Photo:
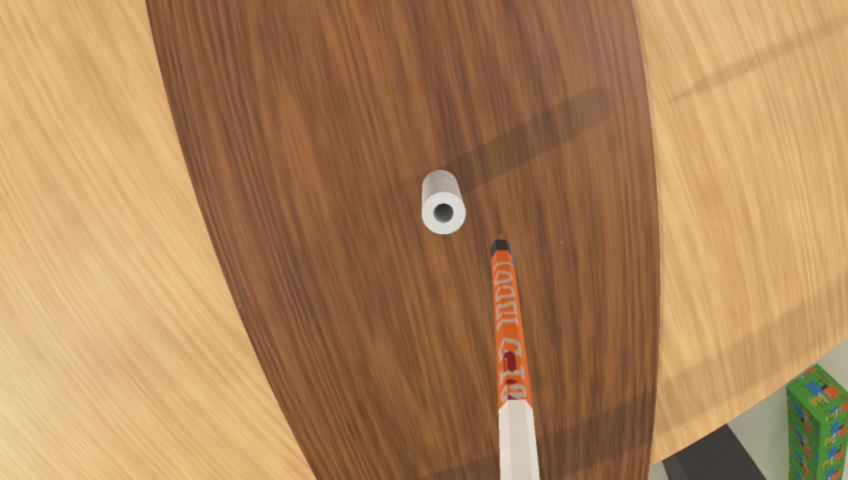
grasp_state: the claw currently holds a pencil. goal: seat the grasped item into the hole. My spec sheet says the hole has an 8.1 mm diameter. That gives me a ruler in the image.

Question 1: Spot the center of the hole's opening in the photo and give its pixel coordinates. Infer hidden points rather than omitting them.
(443, 213)
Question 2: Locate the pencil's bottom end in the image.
(499, 232)
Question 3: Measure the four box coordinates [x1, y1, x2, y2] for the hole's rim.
[433, 203, 454, 223]
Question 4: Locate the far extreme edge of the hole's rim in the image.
(446, 222)
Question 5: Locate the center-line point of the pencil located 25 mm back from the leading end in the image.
(502, 263)
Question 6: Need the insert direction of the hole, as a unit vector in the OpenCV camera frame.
[0.00, -0.34, 0.94]
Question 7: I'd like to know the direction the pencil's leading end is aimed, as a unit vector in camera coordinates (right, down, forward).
[0.10, -0.43, 0.90]
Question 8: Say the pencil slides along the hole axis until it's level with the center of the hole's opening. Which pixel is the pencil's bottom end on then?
(496, 226)
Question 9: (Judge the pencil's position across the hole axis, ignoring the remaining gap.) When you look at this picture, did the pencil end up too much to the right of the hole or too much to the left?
right
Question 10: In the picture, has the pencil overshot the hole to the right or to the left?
It has overshot to the right.
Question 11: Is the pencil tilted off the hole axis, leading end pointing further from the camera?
No
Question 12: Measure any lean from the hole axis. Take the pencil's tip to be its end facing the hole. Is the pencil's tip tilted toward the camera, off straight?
Yes.
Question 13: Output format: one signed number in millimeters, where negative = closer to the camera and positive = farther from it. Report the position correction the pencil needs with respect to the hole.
-11.4
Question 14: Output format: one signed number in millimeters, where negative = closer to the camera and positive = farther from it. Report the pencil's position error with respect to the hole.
11.4
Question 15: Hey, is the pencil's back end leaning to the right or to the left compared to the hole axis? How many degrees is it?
7° left
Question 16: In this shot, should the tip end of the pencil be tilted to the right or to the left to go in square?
It should be tilted to the left.
